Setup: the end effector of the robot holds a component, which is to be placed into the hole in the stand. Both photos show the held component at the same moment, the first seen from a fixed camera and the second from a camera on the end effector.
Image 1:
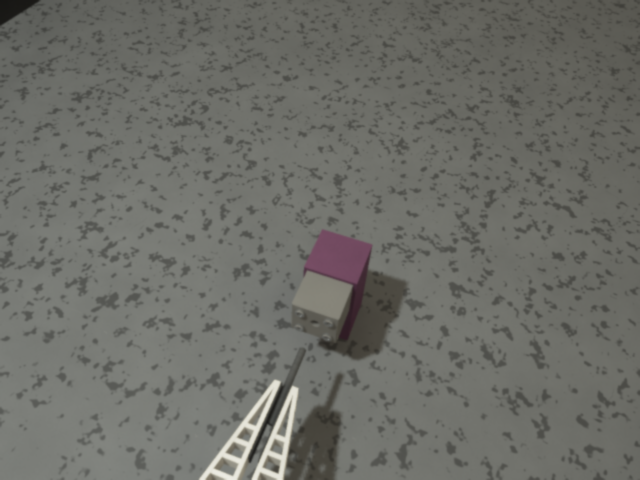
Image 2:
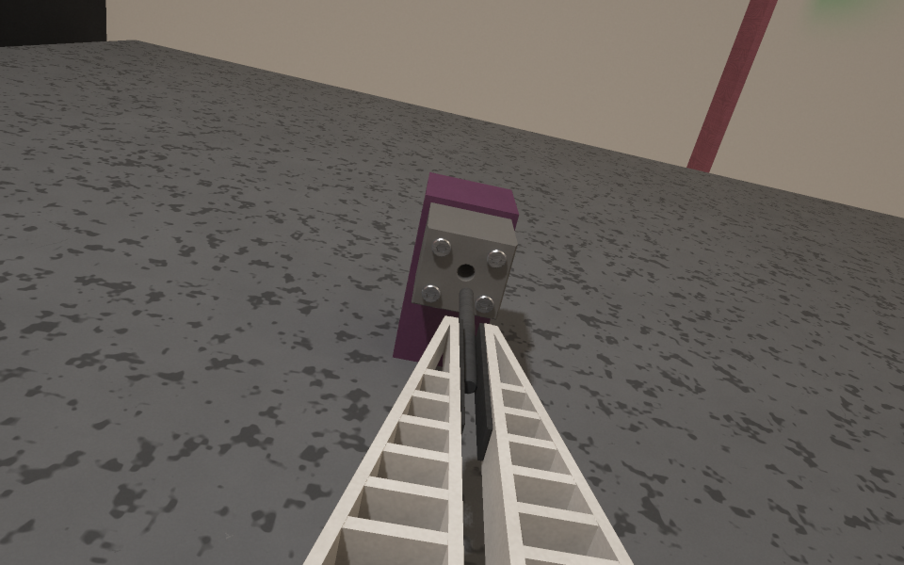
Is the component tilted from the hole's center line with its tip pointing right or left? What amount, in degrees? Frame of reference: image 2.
0.3° right
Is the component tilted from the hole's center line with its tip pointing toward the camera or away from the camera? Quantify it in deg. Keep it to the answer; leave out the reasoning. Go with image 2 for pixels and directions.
1.5° toward
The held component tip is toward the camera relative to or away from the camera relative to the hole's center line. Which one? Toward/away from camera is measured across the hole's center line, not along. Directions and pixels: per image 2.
toward
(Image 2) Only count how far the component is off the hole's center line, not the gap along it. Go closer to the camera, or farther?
Farther.
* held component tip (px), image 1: (303, 348)
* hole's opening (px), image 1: (315, 323)
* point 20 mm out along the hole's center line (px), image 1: (302, 352)
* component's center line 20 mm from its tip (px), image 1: (289, 380)
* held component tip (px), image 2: (466, 293)
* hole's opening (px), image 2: (465, 272)
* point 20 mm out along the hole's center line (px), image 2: (466, 300)
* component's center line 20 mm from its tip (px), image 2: (466, 328)
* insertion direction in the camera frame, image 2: [0.01, -0.41, 0.91]
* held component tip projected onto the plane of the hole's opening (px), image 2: (465, 268)
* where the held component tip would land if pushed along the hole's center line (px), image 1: (314, 322)
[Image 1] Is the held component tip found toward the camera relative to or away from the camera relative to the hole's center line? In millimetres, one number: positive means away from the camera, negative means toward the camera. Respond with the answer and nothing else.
-1.3
